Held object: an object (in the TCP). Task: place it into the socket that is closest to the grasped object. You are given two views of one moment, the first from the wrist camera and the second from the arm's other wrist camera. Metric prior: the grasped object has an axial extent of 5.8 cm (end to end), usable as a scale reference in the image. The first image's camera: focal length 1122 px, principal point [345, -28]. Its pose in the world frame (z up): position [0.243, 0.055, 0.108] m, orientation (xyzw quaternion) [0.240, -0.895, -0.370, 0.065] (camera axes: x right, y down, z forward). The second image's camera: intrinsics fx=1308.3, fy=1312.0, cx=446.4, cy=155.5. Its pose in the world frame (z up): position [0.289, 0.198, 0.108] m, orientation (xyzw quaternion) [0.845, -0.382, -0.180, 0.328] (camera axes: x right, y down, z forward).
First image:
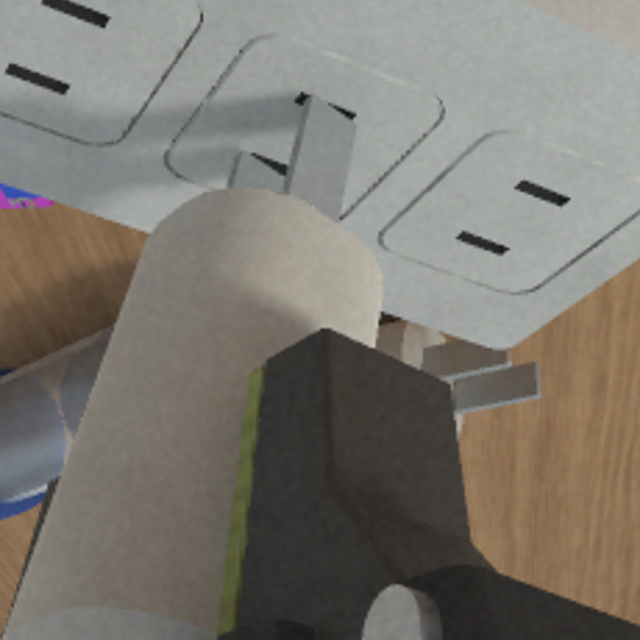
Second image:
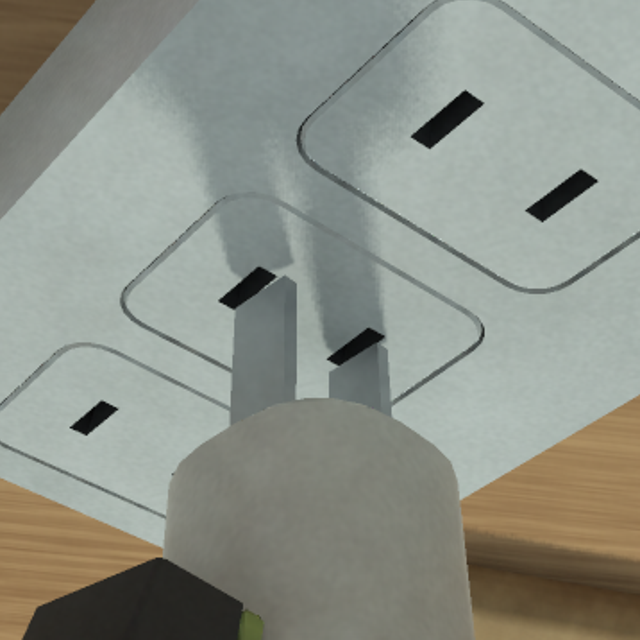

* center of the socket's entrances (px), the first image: [299, 138]
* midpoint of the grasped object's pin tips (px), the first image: [295, 138]
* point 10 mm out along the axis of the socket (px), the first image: [290, 213]
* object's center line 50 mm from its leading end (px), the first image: [179, 602]
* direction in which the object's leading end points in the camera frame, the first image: [0.14, -0.59, 0.79]
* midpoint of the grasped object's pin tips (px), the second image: [313, 326]
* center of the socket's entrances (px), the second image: [302, 319]
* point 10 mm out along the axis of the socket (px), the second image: [287, 406]
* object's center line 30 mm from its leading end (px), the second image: [316, 618]
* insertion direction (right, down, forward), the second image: [0.05, -0.69, 0.72]
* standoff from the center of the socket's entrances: 0.8 mm
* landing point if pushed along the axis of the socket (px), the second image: [314, 319]
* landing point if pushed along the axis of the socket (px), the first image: [296, 132]

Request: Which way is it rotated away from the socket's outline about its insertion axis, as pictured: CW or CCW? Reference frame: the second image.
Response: CW

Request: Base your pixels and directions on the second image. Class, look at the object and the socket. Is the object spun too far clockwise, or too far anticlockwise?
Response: clockwise

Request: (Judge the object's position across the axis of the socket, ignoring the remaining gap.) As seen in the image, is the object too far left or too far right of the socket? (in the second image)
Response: Too far right

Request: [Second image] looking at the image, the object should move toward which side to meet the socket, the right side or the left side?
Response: the left side

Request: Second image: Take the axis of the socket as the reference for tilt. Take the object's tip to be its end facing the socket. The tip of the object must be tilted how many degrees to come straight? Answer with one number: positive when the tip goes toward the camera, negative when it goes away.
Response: +5°

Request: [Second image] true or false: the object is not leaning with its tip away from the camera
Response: false

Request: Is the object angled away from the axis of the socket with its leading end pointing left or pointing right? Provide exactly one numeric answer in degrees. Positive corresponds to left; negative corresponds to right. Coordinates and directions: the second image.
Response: 7

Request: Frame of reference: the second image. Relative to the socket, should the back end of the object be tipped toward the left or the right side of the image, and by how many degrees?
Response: Toward the left side, 7 degrees

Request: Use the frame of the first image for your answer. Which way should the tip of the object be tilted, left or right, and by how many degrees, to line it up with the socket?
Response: Left, 5 degrees

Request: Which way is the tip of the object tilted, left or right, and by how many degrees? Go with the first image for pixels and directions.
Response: Right, 5 degrees
